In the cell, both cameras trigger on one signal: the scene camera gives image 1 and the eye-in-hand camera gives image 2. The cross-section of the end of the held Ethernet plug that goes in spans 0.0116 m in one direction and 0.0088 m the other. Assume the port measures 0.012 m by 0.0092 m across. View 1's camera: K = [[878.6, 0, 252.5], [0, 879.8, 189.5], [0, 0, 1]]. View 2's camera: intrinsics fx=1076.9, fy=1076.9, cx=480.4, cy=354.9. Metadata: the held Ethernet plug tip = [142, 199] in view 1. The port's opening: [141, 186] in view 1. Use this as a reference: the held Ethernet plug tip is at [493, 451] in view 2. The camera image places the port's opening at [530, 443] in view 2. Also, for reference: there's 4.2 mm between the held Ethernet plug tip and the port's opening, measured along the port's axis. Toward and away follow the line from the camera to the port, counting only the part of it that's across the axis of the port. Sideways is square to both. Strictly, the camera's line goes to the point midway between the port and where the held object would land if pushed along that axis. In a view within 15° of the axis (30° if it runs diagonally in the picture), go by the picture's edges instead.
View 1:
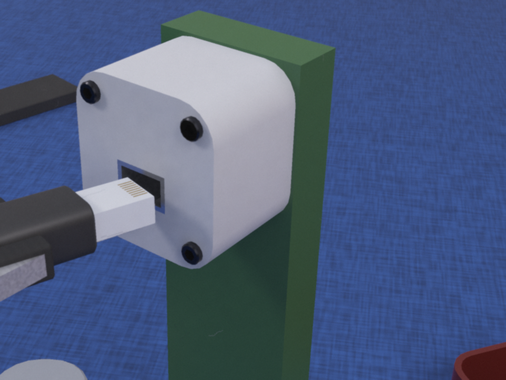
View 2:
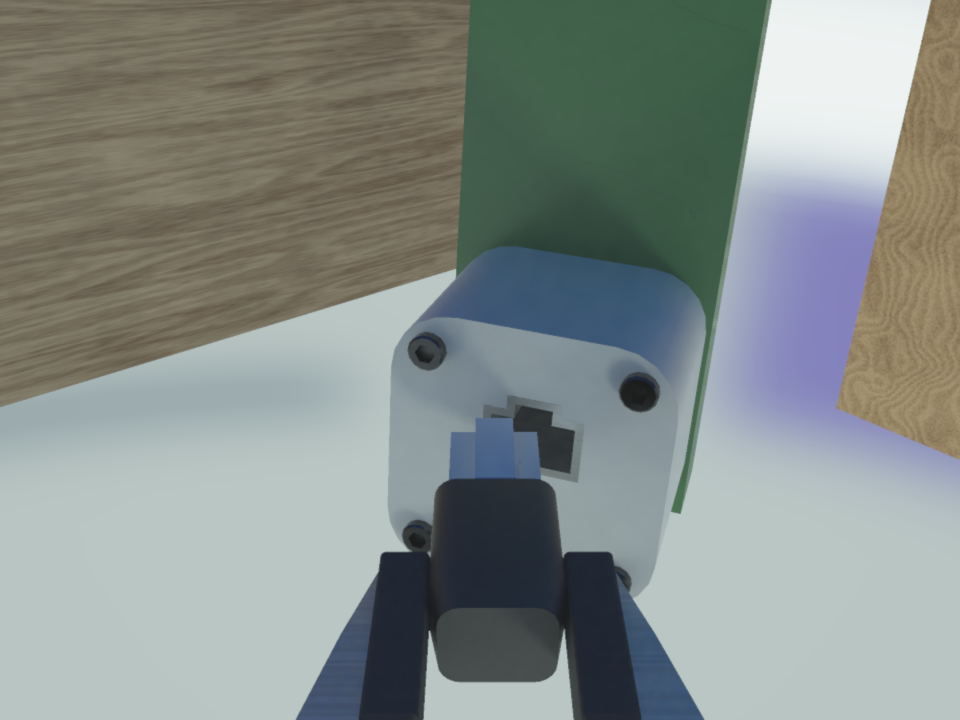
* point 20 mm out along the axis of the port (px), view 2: [488, 520]
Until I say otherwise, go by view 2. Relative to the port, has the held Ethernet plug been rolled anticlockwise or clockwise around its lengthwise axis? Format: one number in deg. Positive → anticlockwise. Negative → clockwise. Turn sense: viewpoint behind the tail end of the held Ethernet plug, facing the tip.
+3
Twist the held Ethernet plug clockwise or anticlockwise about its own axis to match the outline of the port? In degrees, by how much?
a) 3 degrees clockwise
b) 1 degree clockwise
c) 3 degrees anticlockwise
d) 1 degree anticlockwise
a
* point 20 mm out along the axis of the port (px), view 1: [76, 222]
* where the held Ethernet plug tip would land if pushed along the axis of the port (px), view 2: [502, 437]
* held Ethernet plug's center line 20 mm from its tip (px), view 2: [495, 540]
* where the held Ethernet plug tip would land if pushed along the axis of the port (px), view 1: [154, 192]
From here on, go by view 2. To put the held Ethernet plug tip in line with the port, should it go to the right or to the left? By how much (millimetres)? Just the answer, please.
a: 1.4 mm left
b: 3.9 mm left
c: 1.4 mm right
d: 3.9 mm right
d
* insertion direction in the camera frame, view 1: [0.59, -0.38, 0.71]
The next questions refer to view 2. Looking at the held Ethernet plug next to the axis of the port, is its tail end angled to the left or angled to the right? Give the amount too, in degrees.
17 degrees right
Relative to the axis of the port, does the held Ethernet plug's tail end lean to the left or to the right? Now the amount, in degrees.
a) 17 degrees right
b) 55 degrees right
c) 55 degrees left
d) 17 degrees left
a
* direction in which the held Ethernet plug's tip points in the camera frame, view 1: [0.81, -0.26, 0.53]
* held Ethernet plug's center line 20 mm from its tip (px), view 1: [59, 224]
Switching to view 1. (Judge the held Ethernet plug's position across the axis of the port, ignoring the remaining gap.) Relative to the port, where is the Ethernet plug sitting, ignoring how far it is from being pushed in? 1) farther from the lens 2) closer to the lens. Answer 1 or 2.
2
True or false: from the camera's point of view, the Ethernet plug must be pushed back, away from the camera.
True
